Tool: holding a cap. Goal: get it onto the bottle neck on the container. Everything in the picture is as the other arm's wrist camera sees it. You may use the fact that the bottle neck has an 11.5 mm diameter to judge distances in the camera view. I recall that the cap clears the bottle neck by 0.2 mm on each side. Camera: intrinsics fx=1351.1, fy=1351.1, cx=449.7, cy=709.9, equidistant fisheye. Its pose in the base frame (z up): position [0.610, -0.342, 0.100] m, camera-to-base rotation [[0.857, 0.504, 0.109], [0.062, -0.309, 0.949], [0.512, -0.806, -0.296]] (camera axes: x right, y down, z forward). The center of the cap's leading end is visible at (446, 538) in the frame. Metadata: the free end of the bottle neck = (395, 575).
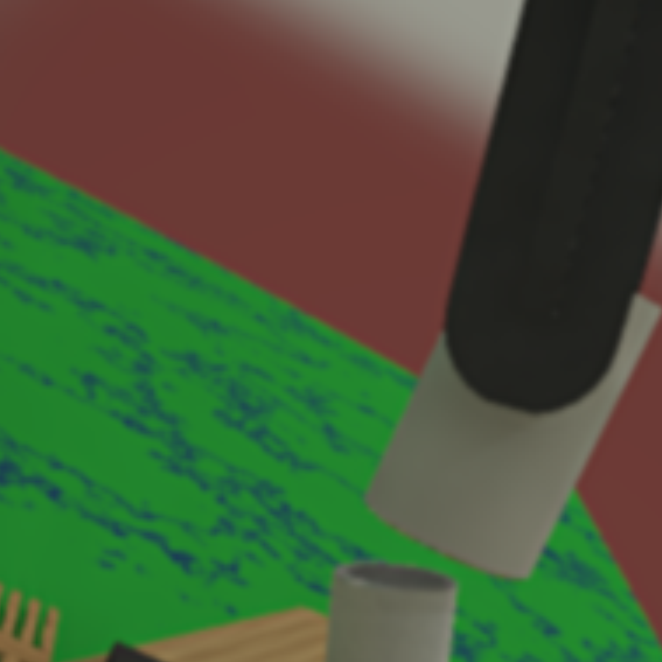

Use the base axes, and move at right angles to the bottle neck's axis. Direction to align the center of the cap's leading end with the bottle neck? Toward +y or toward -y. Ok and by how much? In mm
1 mm +y

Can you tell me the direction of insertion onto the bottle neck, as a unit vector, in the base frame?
[0.42, -0.02, -0.91]

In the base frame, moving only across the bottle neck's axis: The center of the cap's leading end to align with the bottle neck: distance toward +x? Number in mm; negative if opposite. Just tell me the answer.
-4

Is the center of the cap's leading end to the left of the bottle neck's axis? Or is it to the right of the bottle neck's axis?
right

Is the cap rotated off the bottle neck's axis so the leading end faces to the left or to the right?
left

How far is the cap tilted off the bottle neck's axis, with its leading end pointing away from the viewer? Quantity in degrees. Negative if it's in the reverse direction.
1.5

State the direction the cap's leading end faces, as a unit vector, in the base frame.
[0.10, -0.02, -0.99]

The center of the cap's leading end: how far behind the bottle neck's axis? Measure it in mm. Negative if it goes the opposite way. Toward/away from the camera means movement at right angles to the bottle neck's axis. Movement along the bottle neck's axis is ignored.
-2

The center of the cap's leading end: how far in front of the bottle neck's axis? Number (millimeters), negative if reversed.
2
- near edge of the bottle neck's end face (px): (392, 588)
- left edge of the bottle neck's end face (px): (333, 568)
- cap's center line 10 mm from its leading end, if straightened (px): (458, 427)
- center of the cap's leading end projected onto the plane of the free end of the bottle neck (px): (441, 583)
